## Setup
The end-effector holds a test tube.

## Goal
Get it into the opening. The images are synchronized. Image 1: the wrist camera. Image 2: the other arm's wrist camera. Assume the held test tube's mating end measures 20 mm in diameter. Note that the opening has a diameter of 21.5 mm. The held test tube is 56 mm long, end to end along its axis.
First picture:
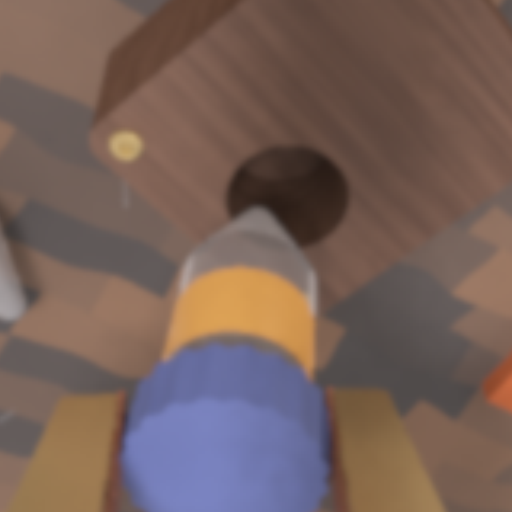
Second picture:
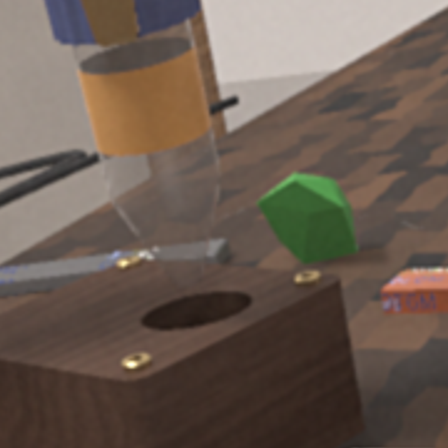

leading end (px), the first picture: (257, 221)

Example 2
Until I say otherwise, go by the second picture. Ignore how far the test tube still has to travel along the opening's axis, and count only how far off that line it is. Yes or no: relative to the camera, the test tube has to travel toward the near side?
No

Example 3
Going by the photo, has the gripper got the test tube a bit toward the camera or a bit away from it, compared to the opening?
A bit toward the camera, 5.4 mm.
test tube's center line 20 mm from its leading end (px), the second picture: (163, 176)
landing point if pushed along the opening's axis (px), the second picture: (196, 318)
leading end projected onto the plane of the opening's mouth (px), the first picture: (256, 198)
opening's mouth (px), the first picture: (287, 199)
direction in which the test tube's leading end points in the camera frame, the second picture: [0.17, 0.83, 0.53]

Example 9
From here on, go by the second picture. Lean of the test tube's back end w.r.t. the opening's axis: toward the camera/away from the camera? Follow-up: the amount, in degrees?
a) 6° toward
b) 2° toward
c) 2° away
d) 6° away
a

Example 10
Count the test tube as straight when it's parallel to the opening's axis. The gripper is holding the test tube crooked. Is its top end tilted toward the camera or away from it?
toward
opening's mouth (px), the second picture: (196, 310)
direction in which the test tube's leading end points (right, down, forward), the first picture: [0.01, -0.58, 0.82]
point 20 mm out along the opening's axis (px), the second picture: (173, 205)
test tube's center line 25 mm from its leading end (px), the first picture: (245, 314)
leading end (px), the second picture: (188, 282)
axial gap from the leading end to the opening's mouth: 7.0 mm
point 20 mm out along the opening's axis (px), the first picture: (295, 267)

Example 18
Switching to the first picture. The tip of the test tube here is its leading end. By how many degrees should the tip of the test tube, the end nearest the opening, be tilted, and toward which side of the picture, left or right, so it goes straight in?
6° to the left

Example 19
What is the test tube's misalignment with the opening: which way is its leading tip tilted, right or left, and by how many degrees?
Right, 6 degrees
